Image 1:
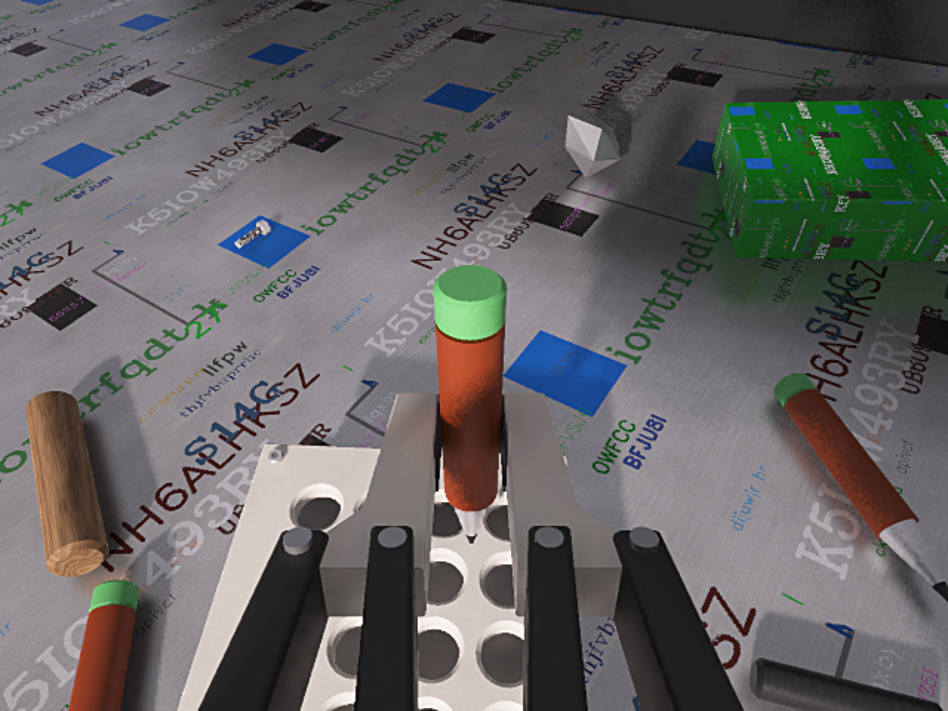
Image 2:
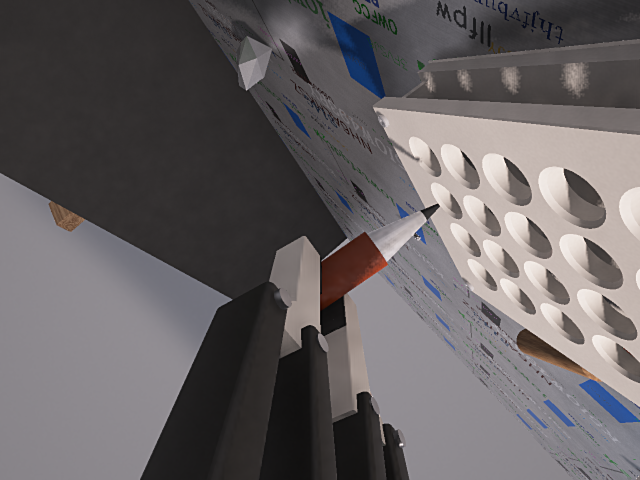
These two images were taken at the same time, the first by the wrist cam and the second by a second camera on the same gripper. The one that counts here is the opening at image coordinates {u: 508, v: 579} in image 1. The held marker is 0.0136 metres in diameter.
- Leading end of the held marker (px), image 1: [471, 541]
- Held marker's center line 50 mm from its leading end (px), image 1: [470, 423]
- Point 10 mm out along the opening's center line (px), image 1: [509, 564]
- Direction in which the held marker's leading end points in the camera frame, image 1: [0.00, 0.73, 0.69]
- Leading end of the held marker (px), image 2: [438, 205]
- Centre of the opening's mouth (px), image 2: [459, 167]
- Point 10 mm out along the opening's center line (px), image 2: [433, 186]
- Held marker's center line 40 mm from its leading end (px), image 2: [339, 273]
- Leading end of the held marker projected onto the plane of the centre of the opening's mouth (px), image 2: [458, 189]
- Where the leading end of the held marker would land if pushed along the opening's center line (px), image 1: [471, 554]
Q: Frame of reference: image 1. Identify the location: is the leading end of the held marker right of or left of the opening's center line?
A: Left
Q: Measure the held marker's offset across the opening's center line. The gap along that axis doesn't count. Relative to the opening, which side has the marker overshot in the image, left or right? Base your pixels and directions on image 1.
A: Left
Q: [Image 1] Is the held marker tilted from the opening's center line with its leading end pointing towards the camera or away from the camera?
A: Towards
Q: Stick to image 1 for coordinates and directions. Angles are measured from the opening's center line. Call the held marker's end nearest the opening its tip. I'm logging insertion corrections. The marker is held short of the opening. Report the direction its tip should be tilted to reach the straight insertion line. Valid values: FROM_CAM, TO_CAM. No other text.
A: FROM_CAM
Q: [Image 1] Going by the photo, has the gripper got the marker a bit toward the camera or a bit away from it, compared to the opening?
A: A bit away from the camera, 6.7 mm.
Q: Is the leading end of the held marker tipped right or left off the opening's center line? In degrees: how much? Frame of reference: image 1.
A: Right, 1°
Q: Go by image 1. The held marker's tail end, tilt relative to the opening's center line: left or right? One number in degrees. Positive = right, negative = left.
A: -1
